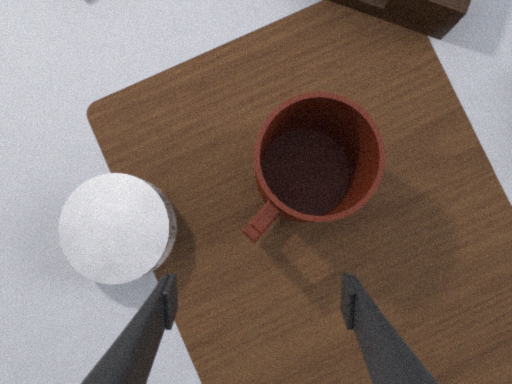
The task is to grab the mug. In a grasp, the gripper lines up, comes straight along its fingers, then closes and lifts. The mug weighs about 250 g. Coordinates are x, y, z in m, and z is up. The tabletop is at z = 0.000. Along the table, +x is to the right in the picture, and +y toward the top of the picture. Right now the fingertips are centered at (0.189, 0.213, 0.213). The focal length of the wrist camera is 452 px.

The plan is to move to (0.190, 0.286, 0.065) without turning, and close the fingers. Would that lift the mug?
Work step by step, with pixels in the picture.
Open fingertips: (218, 154) and (303, 154)
Their height above the table: 0.065 m
Way in: clear.
The fingers overlap it by 0.039 m from their tips.
Width at the pads: 0.005 m
Once gripped, the pads press on it about 10° from head-on.
Weight: about 250 g
Center of mass: (304, 173)
The pads can hold that.
Answer: Yes
